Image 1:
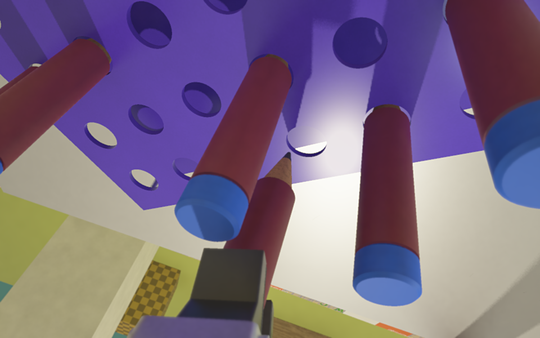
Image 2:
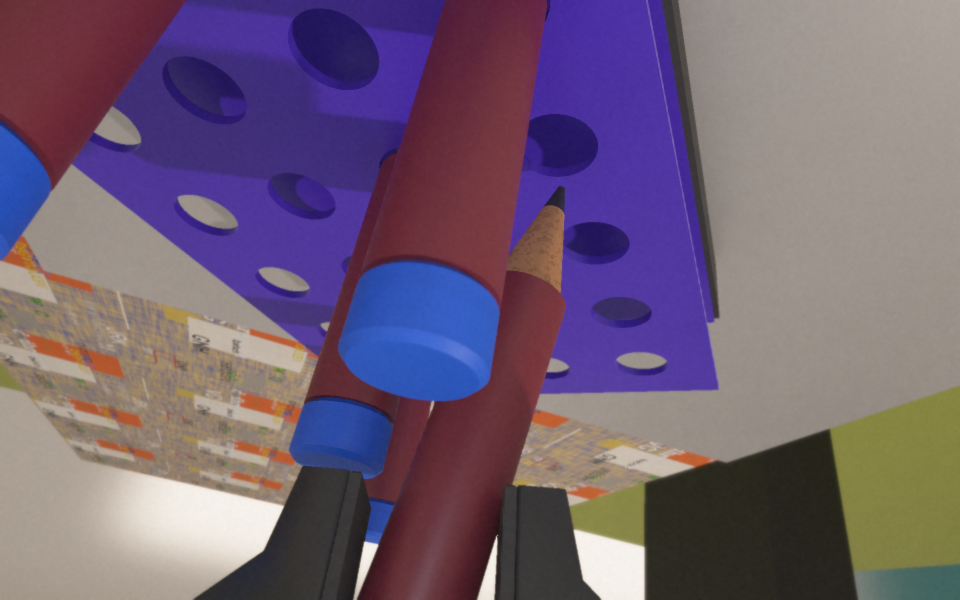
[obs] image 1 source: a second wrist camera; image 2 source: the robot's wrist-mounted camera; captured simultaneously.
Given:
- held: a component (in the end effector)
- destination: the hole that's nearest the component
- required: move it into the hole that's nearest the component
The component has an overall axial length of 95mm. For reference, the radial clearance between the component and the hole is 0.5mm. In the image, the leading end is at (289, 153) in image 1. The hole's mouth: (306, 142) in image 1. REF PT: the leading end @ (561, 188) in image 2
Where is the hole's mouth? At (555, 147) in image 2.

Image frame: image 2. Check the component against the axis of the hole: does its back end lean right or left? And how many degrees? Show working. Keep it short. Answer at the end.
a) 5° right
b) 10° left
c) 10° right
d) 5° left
Leading end at (561, 188)
50 mm back along its center line: (487, 400)
If it were straight, that would be at (538, 411)
The difference has a component of 52.1 px left
At about 5.97 px/mm, that's 52.1 / 5.97 = 8.7 mm
Its back end leans asin(8.7 / 50) = 10° that way, so its leading end points right
Final answer: b

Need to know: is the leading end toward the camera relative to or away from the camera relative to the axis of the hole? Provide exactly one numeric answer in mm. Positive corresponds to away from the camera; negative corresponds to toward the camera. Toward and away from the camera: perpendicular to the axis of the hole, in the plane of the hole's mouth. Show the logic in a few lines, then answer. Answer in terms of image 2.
Image 2: leading end at (561, 188), hole at (555, 147)
Image 1: leading end at (289, 153), hole at (306, 142)
Let g be the gap along the axis, d the offset away from image 2's camera, and s the offset to the right in image 2
s ≈ 2.1 mm
In image 2 it looks 8.3 mm out along the axis: 0.69 g + 0.73 d - 0.01 s = 8.3
In image 1 it looks -5.8 mm across the axis (right is positive): -0.97 d + 0.22 s = -5.8
Solving: g = 5.2 mm, d = 6.5 mm
Final answer: 6.5

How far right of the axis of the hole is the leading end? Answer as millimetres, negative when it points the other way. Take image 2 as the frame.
2.1

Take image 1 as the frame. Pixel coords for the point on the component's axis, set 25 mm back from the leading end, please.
(275, 189)

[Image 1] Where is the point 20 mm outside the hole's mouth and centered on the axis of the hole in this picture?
(297, 176)

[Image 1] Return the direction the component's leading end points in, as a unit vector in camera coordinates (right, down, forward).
[0.24, -0.57, 0.79]

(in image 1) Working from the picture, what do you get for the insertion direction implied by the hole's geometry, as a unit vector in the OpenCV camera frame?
[0.23, -0.70, 0.68]

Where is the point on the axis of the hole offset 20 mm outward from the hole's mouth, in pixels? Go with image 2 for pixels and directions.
(547, 222)

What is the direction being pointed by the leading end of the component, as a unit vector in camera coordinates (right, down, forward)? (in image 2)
[0.32, -0.81, 0.49]

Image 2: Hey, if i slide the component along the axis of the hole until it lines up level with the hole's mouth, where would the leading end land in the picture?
(563, 170)

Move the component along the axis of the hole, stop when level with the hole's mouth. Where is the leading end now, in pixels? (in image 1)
(291, 145)

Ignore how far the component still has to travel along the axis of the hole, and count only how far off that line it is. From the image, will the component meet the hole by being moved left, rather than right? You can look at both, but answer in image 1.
No

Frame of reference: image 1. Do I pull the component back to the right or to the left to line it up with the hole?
right
